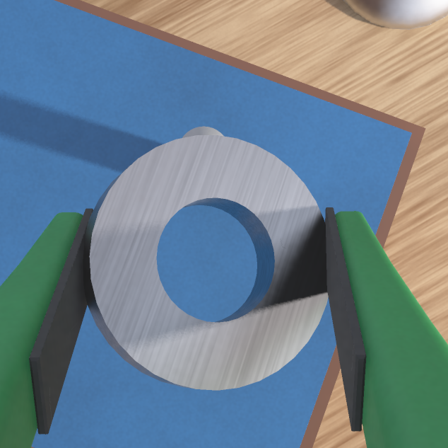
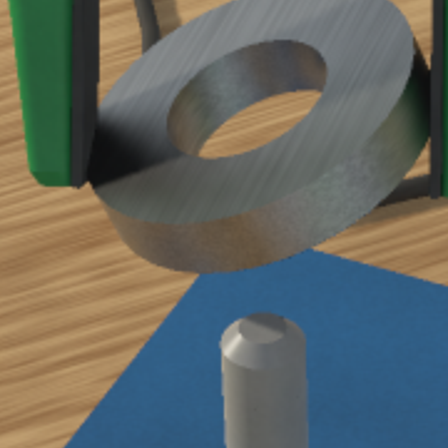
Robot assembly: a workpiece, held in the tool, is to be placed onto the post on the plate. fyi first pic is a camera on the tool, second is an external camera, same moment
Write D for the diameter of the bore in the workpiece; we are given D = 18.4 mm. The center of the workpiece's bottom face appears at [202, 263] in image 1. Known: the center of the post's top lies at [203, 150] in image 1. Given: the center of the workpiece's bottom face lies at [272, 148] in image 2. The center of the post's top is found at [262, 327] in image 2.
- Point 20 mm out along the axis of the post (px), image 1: [196, 130]
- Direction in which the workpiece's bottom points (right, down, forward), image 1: [-0.36, 0.18, 0.92]
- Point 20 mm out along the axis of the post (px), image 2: [256, 169]
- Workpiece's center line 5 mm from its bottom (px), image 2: [254, 114]
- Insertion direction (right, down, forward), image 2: [0.04, 0.84, 0.54]
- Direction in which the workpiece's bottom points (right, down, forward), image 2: [0.39, 0.76, 0.52]
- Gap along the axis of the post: 8.8 mm
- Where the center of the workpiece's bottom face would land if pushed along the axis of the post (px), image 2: [274, 214]
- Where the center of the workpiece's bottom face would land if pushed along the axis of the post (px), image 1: [204, 264]
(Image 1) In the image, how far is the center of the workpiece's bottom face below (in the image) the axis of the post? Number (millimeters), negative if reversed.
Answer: 19.0
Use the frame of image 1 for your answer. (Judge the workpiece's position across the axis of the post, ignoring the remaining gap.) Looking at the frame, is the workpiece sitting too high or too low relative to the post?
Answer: Too low
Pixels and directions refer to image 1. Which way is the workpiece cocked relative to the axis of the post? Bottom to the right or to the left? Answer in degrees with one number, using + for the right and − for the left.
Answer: -20
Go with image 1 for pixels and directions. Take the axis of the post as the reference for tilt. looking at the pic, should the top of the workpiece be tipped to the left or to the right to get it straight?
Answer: left
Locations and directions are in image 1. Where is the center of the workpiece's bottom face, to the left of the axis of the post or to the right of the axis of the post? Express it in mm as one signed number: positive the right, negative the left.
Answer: 0.4
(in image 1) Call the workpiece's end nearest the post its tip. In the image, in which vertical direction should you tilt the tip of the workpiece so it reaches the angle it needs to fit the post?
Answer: Up
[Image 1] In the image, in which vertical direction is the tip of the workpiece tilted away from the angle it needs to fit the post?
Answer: Down
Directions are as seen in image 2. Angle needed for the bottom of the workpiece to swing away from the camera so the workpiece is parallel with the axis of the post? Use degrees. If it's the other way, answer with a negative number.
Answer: -2
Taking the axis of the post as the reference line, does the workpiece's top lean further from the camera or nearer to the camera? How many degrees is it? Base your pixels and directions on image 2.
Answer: Nearer, 2°
